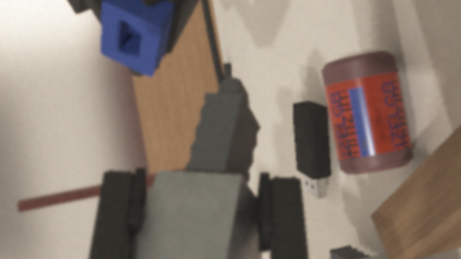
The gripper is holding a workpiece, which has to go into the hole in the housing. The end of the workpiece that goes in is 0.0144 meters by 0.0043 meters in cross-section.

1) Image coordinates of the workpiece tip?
(239, 87)
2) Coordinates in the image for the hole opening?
(128, 42)
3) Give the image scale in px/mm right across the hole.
3.9
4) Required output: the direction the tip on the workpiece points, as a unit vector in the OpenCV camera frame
[0.21, -0.88, 0.43]
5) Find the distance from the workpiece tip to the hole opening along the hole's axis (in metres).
0.003 m
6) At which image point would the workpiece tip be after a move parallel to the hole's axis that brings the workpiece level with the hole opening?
(242, 79)
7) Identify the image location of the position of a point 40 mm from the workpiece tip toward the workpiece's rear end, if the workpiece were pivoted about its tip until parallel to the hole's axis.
(173, 227)
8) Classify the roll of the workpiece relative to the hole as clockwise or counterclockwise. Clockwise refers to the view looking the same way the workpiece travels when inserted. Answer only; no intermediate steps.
Counterclockwise
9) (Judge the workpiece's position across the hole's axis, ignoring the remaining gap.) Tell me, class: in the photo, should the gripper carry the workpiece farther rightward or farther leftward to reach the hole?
It should carry it farther leftward.
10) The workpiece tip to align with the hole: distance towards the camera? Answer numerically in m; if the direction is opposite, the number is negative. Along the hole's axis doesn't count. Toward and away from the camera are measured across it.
-0.011
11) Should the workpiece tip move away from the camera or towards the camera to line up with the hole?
Away
